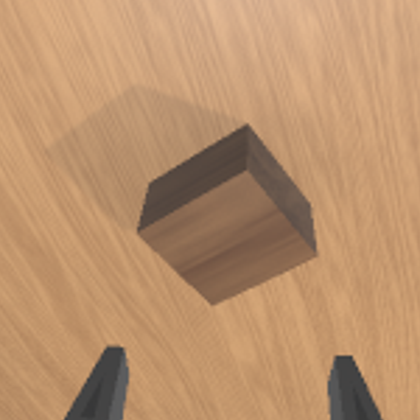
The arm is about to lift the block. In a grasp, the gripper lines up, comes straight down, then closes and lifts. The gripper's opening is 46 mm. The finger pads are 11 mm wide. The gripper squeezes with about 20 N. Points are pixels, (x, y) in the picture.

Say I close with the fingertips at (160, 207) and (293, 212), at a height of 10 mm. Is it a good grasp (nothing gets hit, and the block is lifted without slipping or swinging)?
No.
